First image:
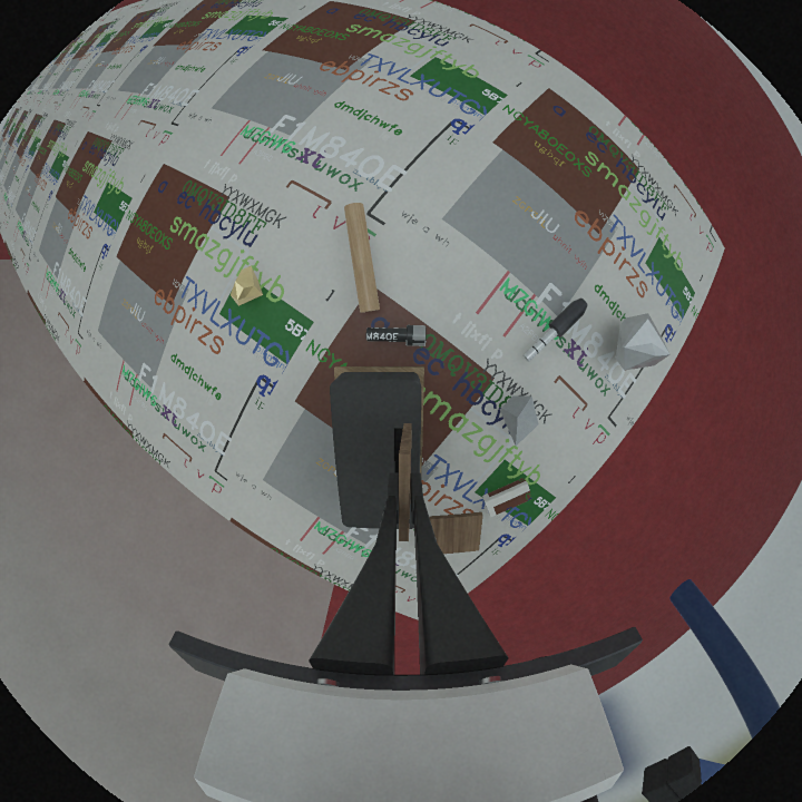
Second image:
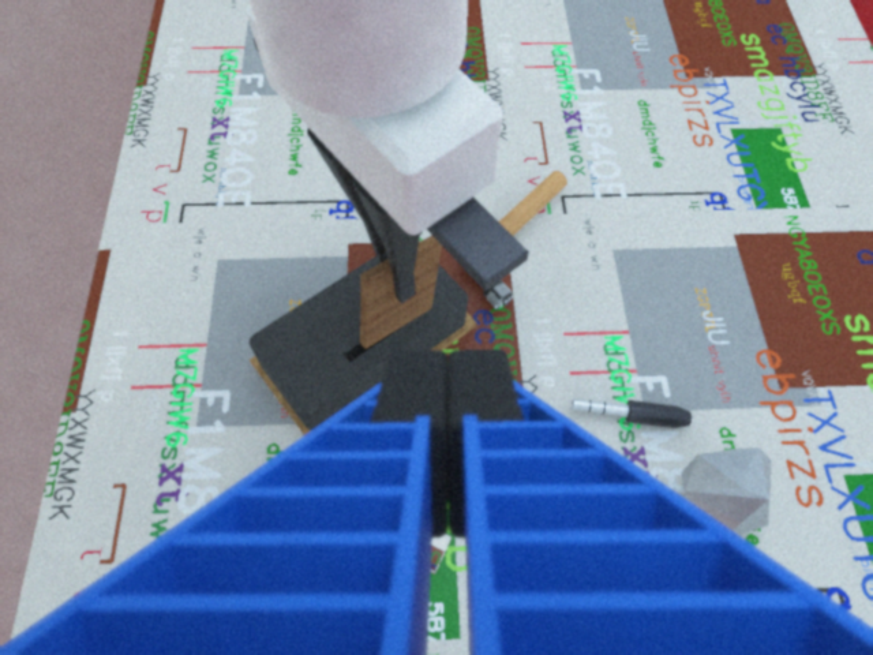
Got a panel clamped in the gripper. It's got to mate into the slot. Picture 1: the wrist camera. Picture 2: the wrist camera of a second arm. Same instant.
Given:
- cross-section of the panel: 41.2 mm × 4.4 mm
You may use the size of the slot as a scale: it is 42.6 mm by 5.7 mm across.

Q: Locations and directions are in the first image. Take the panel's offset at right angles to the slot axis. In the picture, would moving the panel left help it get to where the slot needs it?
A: Yes

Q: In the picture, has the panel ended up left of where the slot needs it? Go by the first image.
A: No

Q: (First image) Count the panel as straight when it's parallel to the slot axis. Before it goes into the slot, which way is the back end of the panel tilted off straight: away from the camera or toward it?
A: The back end is tilted 7° toward the camera.

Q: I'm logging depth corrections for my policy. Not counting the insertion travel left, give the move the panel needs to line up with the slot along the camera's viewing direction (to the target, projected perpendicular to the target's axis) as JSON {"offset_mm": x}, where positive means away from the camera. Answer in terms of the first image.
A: {"offset_mm": 7}

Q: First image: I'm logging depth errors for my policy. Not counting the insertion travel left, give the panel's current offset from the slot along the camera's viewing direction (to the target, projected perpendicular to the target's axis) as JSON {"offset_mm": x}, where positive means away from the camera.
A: {"offset_mm": -7}

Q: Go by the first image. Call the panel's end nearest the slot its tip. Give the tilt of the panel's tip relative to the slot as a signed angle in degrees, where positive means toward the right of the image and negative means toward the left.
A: +2°
